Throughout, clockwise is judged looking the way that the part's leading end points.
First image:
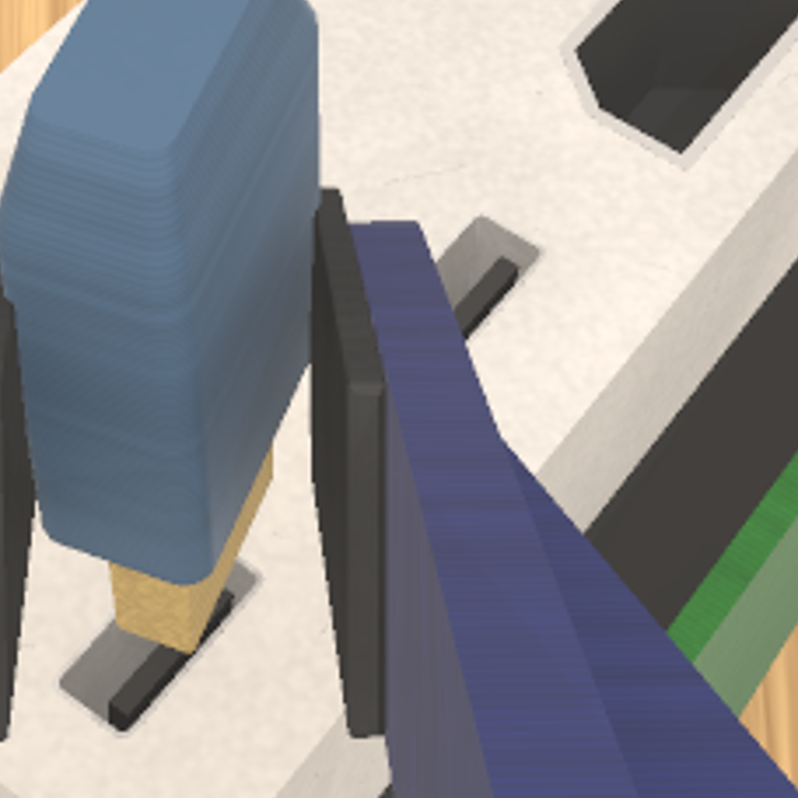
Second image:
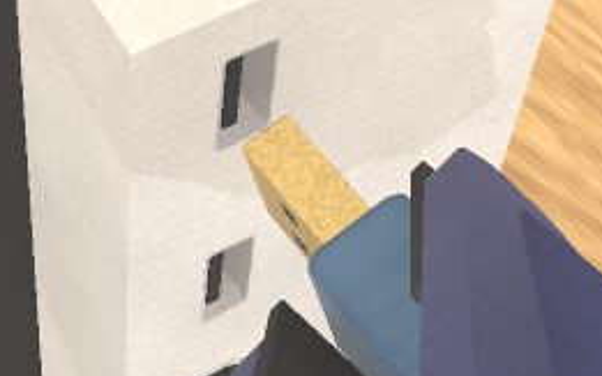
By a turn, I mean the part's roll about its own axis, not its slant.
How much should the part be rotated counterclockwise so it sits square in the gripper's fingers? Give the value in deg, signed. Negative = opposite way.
23.5
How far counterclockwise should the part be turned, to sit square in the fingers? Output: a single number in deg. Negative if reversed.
23.5
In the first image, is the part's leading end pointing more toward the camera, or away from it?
Away
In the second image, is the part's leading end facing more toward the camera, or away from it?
Away
